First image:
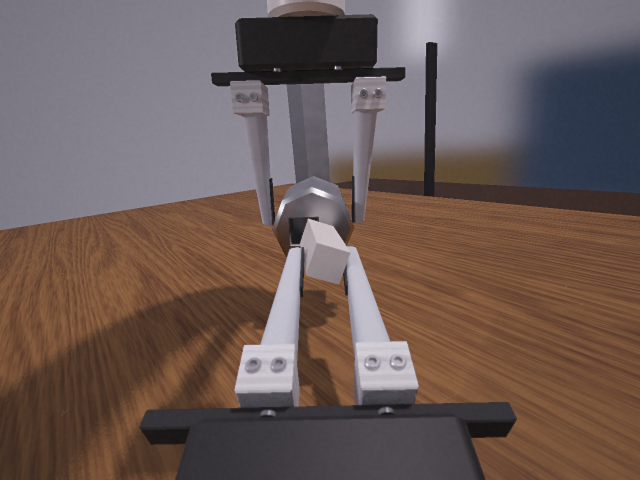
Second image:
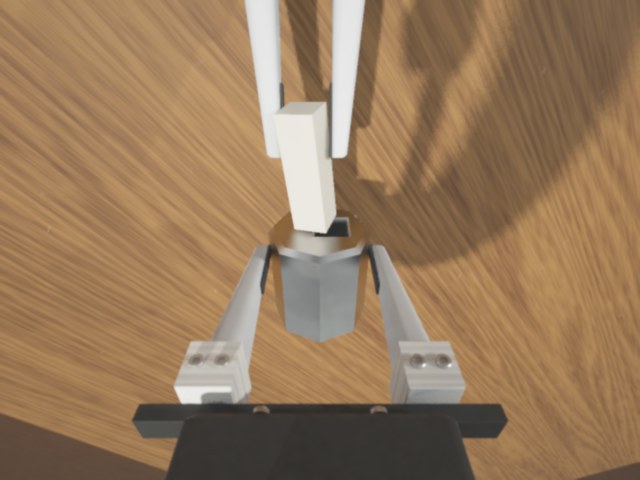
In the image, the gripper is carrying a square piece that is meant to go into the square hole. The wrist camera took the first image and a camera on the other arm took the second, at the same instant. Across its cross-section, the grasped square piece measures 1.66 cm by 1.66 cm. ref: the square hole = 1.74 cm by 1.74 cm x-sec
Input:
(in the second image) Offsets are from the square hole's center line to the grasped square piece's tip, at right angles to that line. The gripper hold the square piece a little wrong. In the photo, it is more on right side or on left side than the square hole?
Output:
Left side
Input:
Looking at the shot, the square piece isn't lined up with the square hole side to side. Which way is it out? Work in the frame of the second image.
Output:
Left
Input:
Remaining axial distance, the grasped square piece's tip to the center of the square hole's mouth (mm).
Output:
2 mm
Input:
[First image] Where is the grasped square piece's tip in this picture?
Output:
(316, 234)
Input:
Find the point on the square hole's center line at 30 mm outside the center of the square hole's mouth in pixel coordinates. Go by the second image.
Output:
(332, 171)
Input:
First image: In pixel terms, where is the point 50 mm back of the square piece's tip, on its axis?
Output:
(326, 259)
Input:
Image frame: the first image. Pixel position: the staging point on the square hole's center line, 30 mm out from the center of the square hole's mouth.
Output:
(301, 247)
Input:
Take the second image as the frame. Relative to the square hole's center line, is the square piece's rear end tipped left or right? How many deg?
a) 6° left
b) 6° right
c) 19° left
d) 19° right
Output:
a
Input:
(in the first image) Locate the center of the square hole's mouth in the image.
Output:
(304, 231)
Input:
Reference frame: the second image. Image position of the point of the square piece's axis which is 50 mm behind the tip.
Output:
(302, 124)
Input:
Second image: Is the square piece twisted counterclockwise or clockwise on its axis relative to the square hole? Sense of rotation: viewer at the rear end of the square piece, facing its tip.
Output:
clockwise
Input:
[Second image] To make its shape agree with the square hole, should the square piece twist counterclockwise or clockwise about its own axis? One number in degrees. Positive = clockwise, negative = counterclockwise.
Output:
-20
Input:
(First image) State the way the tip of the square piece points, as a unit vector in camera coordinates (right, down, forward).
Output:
[-0.10, -0.26, 0.96]
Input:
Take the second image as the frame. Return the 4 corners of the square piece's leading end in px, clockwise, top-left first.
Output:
(306, 211), (336, 214), (325, 233), (294, 229)
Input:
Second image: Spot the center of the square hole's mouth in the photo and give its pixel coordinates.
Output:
(331, 226)
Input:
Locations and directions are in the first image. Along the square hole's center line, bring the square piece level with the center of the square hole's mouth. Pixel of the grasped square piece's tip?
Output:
(316, 233)
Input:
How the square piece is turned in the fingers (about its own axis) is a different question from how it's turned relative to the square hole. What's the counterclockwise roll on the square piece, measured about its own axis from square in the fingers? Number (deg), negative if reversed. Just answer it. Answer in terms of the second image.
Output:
-20
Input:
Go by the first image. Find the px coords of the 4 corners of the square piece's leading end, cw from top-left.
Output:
(308, 218), (333, 226), (324, 250), (300, 243)
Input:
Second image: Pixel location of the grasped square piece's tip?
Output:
(315, 221)
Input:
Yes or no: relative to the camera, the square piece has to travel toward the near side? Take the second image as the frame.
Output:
Yes
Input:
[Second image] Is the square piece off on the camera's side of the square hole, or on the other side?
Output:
the other side
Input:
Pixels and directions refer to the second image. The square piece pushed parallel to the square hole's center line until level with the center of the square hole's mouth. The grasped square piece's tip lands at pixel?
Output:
(315, 225)
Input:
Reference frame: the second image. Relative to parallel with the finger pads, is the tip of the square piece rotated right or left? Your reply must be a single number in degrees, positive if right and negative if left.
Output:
6
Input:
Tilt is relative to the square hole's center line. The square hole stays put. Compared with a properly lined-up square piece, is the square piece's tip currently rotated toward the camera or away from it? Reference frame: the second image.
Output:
The tip is rotated 3° away from the camera.
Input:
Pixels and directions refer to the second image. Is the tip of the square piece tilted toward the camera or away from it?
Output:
away
